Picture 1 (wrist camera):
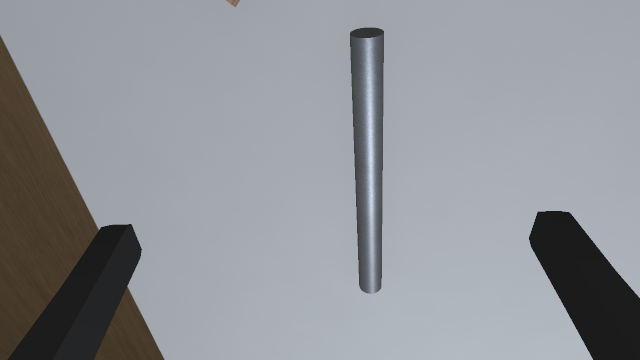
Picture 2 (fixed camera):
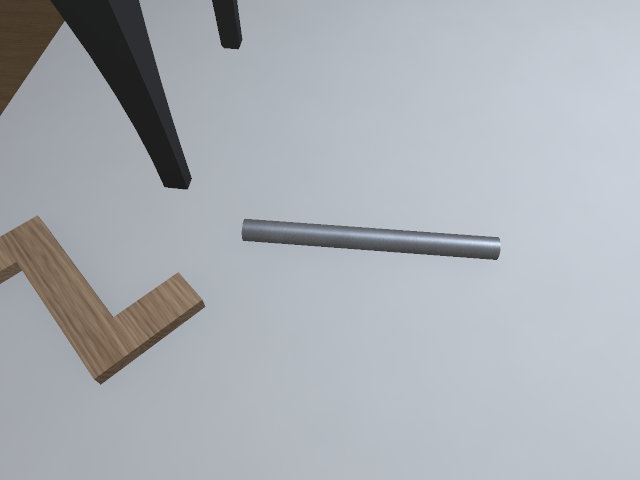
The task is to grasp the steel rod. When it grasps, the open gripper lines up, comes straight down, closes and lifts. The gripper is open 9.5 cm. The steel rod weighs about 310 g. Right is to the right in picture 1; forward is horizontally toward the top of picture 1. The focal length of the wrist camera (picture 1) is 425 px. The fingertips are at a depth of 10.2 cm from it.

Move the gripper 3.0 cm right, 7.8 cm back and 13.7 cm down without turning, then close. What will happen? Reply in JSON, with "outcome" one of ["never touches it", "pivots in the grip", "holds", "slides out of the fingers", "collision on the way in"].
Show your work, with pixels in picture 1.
Open fingertips: (297, 174) and (453, 169)
Their height above the table: 0.6 cm
Way in: clear.
The fingers overlap it by 1.1 cm from their tips.
Width at the pads: 1.6 cm
Once gripped, the pads press on it head-on.
Weight: about 310 g
Center of mass: (368, 184), 0.8 cm horizontally from the middle of where it's gripped
The pads can hold that.
Answer: {"outcome": "holds"}
